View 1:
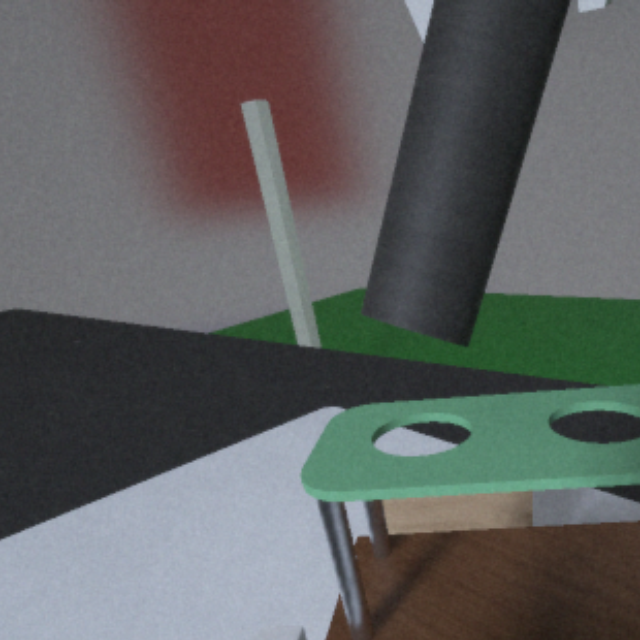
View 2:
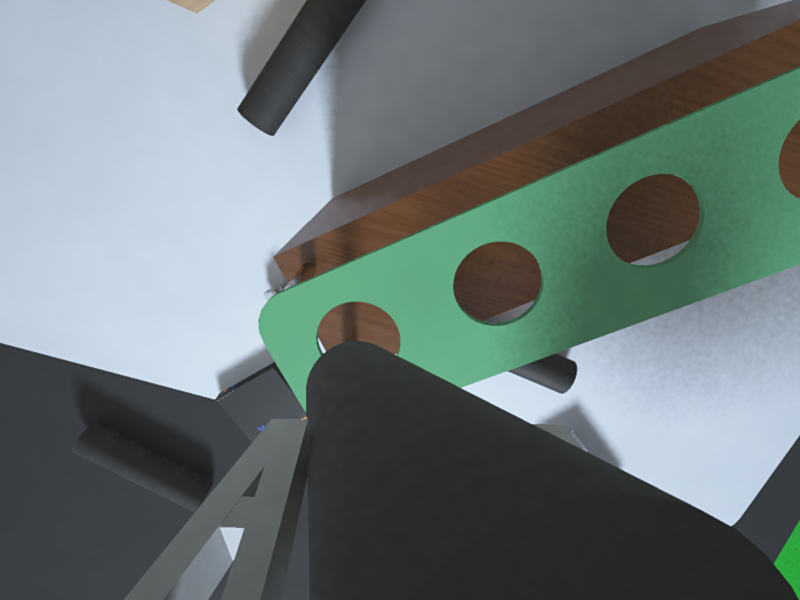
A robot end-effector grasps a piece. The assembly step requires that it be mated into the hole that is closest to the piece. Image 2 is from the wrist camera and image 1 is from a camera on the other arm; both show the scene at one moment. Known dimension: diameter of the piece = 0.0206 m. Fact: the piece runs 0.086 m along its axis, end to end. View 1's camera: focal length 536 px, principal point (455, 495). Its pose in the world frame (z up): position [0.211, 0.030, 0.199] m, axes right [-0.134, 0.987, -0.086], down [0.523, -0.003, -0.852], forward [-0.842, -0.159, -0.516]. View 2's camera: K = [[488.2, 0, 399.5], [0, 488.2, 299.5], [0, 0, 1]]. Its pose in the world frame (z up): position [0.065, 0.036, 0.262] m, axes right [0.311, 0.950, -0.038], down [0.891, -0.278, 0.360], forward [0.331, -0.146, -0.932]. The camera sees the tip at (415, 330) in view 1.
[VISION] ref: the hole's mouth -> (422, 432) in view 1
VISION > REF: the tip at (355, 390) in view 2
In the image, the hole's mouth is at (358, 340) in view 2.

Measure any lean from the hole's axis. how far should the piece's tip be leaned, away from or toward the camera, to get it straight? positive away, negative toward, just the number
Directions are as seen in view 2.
-25°

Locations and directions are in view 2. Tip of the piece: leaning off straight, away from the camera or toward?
Away

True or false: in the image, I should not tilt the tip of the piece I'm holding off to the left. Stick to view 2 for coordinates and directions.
True

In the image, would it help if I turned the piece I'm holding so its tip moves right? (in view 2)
Yes

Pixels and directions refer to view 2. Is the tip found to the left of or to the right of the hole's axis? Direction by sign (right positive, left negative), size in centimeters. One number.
0.2

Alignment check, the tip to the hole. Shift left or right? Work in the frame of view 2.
Left

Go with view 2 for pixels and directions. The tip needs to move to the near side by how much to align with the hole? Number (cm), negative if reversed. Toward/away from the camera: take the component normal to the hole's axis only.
0.0
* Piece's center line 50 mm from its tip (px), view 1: (498, 15)
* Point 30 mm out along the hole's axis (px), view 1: (402, 280)
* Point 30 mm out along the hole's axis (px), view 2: (339, 409)
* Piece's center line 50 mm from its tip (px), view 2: (404, 466)
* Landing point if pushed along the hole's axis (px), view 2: (366, 344)
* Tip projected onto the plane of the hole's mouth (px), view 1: (428, 435)
